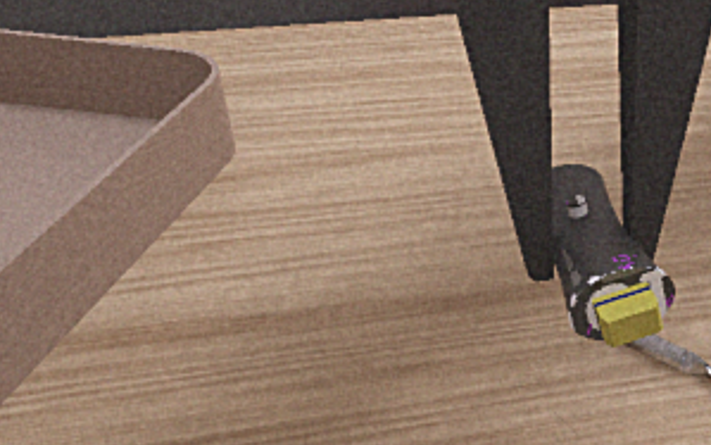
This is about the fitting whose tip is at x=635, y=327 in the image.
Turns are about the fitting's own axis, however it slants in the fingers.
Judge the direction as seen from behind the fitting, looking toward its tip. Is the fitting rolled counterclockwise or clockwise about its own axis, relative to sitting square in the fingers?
Clockwise
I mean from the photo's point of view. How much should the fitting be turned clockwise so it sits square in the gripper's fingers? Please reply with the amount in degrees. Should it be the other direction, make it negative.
+11
